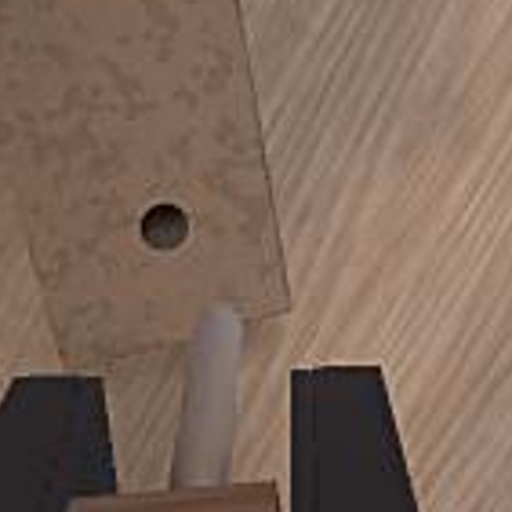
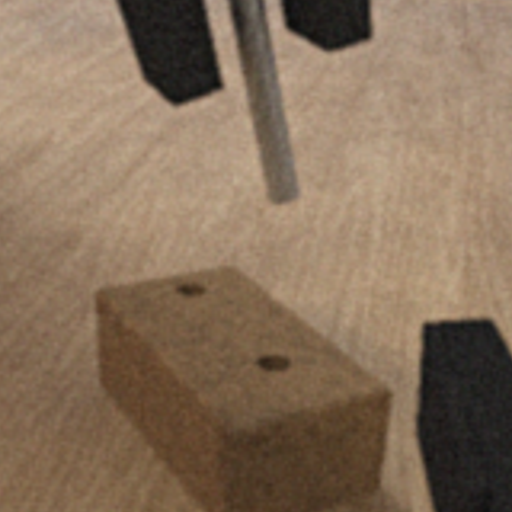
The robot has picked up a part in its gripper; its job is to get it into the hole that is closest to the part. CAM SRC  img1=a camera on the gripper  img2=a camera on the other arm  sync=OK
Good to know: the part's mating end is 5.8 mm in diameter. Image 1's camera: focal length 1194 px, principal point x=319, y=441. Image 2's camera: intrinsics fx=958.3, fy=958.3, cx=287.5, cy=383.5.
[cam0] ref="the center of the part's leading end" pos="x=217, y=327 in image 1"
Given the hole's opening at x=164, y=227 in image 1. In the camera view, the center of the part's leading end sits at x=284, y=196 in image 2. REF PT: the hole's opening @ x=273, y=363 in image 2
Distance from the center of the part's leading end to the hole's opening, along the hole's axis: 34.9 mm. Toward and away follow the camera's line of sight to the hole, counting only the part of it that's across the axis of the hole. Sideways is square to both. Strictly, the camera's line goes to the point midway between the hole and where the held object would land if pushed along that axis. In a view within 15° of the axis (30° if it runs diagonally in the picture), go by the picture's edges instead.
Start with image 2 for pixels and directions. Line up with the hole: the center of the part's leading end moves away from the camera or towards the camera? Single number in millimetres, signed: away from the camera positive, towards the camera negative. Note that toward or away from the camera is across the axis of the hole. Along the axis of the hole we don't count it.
0.1
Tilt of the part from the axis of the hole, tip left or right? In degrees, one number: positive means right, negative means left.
14
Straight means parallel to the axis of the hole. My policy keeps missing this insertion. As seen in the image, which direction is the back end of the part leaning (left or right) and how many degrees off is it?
Left, 14 degrees
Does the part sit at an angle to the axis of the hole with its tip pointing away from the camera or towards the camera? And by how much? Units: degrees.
away, 9°
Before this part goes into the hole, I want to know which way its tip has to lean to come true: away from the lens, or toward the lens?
Toward the lens
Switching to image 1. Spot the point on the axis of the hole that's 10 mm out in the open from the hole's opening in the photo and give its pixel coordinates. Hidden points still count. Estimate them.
x=178, y=252
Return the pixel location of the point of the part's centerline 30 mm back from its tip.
x=200, y=469
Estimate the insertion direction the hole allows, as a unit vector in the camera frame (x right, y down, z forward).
[-0.29, -0.48, 0.83]
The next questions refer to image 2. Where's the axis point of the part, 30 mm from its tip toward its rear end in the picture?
x=252, y=33
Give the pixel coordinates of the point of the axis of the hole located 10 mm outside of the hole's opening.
x=276, y=318
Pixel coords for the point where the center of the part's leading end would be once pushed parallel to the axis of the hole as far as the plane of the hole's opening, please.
x=272, y=363
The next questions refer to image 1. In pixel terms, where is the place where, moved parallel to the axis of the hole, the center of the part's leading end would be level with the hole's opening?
x=163, y=227
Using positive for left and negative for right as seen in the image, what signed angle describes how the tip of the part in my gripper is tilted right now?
-16°
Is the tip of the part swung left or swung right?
It's swung right.
